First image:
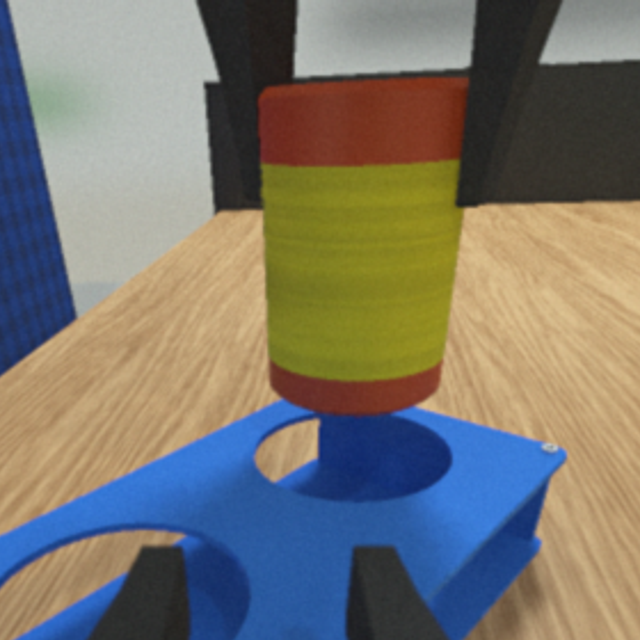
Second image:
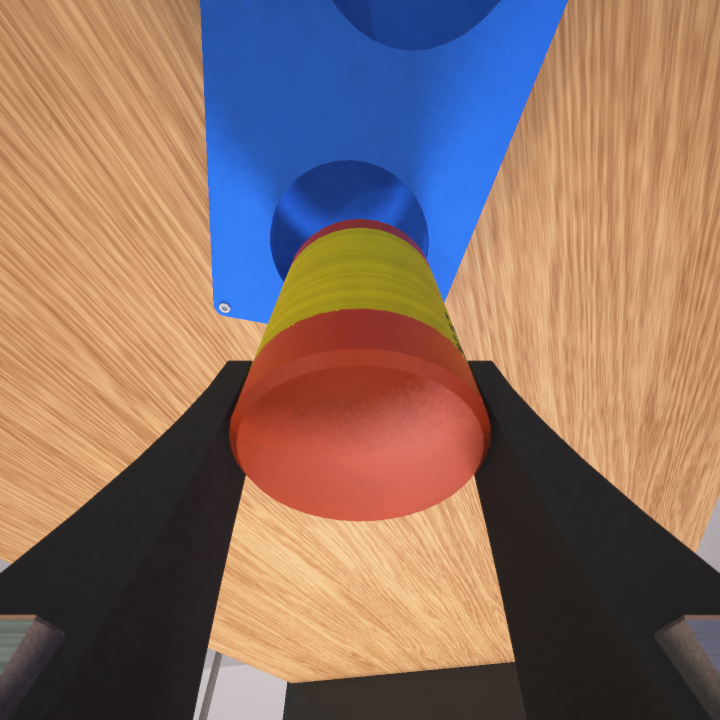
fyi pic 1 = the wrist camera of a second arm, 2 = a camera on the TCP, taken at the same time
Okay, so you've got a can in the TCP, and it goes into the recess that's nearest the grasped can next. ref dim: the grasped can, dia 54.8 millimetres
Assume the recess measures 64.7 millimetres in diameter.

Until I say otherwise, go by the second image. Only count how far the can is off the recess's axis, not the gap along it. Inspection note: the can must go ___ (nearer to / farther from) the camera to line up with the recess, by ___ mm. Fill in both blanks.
Nearer to, 9 mm
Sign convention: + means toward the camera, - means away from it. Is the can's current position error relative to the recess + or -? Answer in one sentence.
The error is -.
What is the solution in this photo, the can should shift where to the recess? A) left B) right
A
